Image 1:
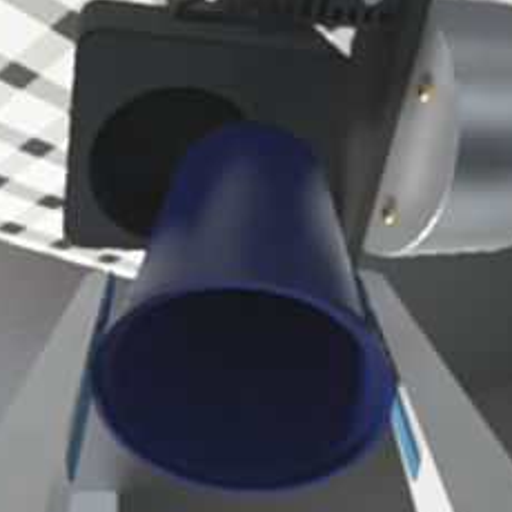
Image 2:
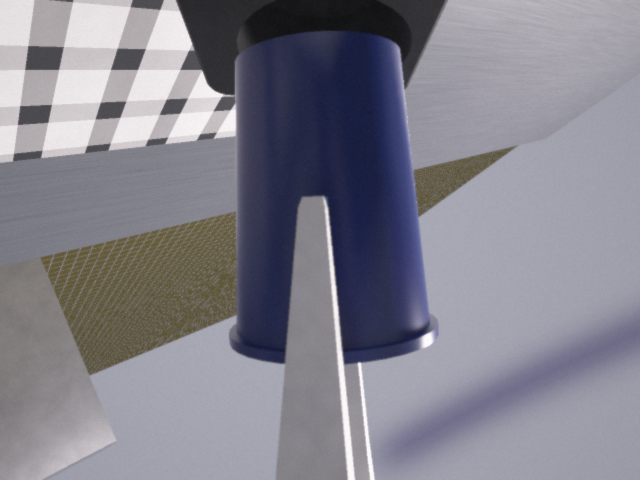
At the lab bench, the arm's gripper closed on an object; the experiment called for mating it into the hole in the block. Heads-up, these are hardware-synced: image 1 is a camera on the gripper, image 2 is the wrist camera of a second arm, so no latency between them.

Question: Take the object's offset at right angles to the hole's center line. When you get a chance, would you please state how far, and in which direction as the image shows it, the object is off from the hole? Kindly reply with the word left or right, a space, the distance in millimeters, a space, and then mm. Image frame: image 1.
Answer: right 13.5 mm
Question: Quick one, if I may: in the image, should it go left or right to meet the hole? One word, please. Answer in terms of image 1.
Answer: left
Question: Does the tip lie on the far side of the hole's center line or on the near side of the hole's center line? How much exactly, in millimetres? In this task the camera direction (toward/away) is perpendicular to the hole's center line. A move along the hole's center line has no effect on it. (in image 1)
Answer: 3.9 mm to the far side
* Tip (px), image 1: [249, 189]
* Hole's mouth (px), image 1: [176, 168]
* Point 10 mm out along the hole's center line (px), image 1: [182, 191]
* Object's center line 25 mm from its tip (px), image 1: [245, 265]
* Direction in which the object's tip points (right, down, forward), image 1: [0.08, -0.47, 0.88]
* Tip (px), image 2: [317, 61]
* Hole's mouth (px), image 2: [324, 49]
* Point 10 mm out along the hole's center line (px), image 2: [324, 90]
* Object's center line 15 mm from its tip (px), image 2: [321, 139]
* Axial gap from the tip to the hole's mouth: 11.0 mm
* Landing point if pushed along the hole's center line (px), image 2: [317, 10]
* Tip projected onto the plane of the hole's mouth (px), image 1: [239, 164]
